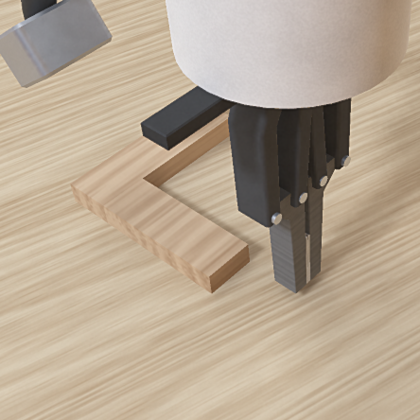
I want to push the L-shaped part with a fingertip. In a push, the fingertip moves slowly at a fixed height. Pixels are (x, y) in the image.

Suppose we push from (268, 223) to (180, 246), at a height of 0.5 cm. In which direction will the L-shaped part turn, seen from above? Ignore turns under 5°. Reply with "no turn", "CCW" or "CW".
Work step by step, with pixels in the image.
In the image, it goes mostly left.
The center of mass is at (163, 189).
The push's line passes below the center of mass.
Pushing left, below the center of mass, turns it clockwise.
Answer: CW
